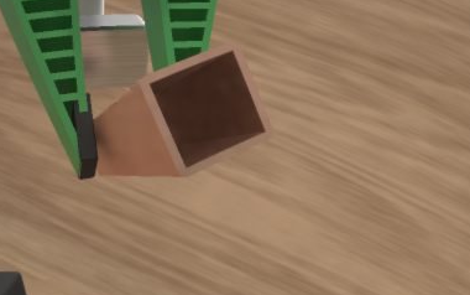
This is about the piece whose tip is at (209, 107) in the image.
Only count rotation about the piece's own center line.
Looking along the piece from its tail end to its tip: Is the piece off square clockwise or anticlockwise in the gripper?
Clockwise

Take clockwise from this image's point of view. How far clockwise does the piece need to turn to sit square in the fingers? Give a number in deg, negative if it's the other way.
19

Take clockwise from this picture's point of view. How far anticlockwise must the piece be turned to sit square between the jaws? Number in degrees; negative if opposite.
-19

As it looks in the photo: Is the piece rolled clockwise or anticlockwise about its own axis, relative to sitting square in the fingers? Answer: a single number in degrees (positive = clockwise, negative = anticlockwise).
-19
